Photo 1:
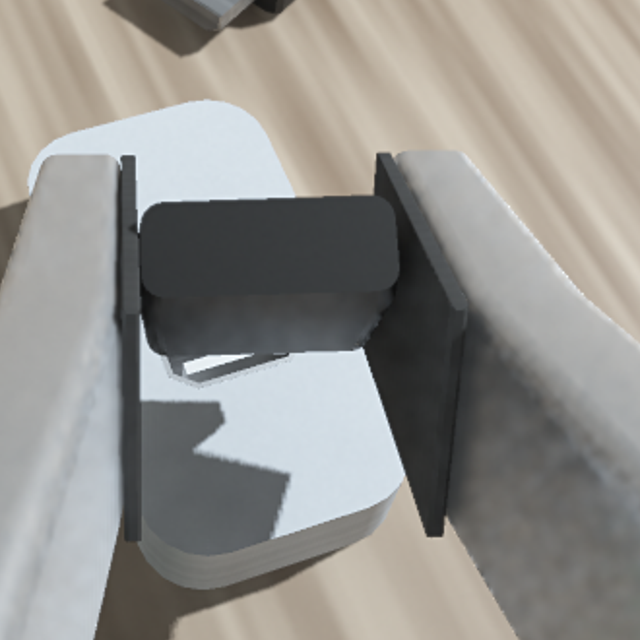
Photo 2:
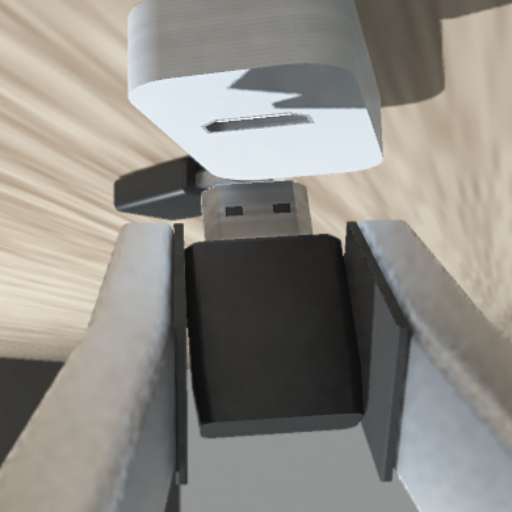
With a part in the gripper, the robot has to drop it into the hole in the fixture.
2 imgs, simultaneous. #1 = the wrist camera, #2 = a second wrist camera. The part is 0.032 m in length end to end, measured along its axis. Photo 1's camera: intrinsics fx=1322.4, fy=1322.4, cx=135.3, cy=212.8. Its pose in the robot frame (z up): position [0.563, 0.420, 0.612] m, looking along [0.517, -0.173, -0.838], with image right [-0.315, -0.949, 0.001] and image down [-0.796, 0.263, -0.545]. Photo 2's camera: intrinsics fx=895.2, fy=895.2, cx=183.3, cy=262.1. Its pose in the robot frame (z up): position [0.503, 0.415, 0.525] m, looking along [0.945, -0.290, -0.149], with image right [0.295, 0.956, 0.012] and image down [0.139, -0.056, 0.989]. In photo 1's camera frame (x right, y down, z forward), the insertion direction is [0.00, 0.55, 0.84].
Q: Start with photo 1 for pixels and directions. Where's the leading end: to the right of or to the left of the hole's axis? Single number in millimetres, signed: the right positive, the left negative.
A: 1.4
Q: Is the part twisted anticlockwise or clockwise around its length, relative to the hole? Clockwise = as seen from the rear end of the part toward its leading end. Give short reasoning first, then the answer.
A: Across its leading end, its midline runs from (180, 334) to (324, 329)
Matched to the hole, that would run from (184, 355) to (320, 308)
So it's rolled about 18° clockwise
Answer: Clockwise
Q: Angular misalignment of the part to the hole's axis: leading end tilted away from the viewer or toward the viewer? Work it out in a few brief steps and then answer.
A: Leading end at (252, 332)
30 mm back along its center line: (267, 253)
If it were straight, that would be at (281, 152)
The difference has a component of 92.9 px toward the viewer
At about 10.76 px/mm, that's 92.9 / 10.76 = 8.6 mm
Its rear end leans asin(8.6 / 30) = 17° that way, so its leading end points away from the viewer
Answer: Away
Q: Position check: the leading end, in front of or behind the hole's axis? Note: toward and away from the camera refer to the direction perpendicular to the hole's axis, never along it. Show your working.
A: Photo 1: leading end at (252, 332), hole at (235, 350)
Photo 2: leading end at (253, 189), hole at (255, 122)
Let g be the gap along the axis, d the offset away from photo 1's camera, and s the offset to the right in photo 1
s ≈ 1.4 mm
In photo 1 it looks 2.0 mm out along the axis: 0.46 g + 0.89 d - 0.01 s = 2.0
In photo 2 it looks 8.8 mm out along the axis: 0.95 g + 0.29 d - 0.08 s = 8.8
Solving: g = 10.3 mm, d = -3.1 mm
Answer: In front
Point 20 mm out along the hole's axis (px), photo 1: (249, 251)
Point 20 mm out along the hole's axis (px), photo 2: (259, 265)
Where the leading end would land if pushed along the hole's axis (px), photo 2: (251, 114)
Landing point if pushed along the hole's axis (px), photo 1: (245, 378)
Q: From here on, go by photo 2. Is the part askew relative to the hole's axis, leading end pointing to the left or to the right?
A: Left
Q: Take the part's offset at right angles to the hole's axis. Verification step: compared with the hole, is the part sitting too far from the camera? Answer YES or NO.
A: NO
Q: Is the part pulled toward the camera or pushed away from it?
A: pulled
